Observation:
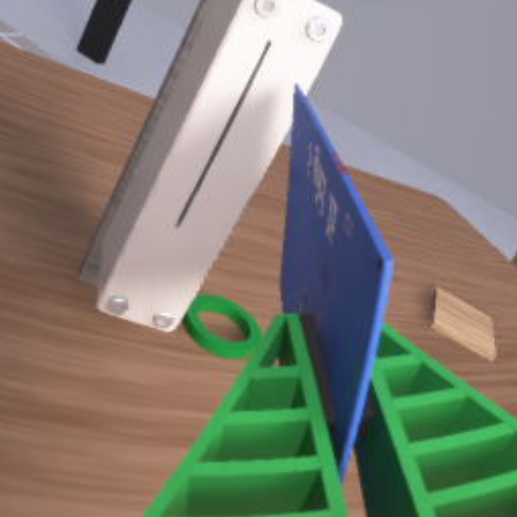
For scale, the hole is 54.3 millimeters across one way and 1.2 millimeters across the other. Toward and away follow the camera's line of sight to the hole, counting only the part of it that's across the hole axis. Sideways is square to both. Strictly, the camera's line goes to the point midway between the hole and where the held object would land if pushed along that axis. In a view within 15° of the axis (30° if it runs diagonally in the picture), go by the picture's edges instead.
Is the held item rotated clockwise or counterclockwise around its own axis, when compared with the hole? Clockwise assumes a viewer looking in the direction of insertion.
counterclockwise

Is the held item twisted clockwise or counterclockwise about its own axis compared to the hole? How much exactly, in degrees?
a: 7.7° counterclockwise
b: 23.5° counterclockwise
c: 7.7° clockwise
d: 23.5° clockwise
b

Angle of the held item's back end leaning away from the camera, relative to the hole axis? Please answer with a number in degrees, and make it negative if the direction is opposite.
-9.6

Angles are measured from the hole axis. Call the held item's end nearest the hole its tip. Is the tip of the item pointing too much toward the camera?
No

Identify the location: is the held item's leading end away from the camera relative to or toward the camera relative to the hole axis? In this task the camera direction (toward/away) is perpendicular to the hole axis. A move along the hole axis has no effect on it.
away

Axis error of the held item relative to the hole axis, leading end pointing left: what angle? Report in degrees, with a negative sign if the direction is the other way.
-5.8

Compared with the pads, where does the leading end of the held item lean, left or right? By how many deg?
right, 5.8°

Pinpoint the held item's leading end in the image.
(289, 190)

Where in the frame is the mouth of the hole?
(221, 140)

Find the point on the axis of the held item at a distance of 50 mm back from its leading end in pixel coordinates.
(312, 299)

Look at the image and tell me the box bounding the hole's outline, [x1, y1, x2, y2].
[175, 44, 270, 225]

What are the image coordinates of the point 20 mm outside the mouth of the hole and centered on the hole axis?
(232, 176)

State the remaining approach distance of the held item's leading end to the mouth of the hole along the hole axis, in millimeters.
6.3 mm

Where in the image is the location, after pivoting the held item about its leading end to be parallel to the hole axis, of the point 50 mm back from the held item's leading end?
(354, 323)

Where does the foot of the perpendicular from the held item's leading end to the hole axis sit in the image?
(224, 150)

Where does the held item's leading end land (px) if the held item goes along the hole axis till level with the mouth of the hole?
(283, 178)
